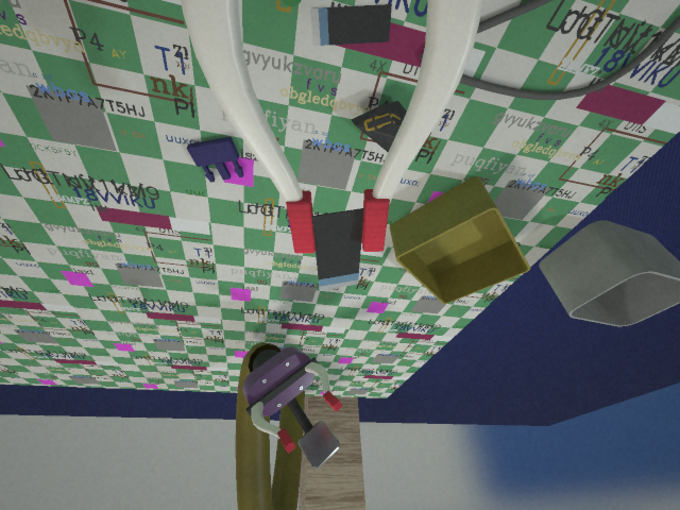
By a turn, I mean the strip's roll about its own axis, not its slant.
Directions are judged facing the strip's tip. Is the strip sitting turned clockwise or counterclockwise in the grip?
Clockwise
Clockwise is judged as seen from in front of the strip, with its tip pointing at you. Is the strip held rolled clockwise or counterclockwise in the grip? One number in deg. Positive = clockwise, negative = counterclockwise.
11
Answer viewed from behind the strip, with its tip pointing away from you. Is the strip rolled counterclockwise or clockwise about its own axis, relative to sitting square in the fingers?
Counterclockwise
